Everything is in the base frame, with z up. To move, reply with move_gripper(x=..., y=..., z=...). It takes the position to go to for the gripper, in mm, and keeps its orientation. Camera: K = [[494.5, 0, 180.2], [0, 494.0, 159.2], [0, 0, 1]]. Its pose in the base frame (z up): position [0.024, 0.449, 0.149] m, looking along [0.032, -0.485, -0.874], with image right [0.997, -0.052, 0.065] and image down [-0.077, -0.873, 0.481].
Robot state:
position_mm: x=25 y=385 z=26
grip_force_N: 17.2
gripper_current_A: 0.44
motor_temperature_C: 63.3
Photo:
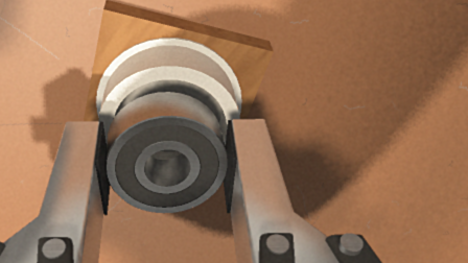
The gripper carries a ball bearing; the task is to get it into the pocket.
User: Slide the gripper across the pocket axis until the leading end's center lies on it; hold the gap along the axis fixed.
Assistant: move_gripper(x=27, y=386, z=26)
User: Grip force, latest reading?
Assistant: 17.2 N
